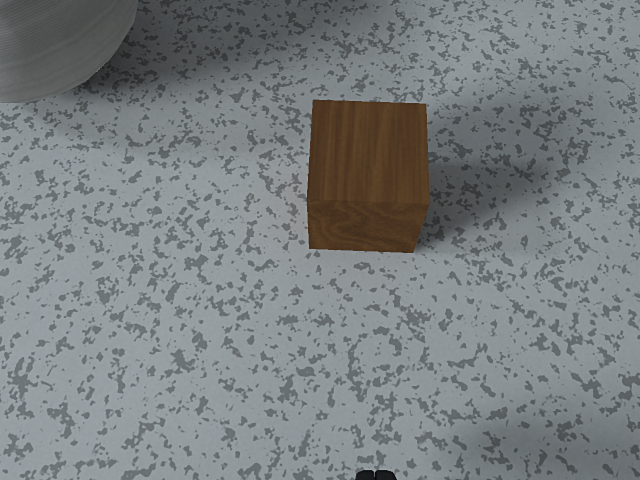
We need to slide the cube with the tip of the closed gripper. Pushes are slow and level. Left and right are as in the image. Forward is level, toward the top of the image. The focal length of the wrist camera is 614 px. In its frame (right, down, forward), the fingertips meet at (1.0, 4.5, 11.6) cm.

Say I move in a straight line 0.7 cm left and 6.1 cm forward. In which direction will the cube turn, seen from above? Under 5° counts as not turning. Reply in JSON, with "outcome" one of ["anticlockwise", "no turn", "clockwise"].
{"outcome": "clockwise"}
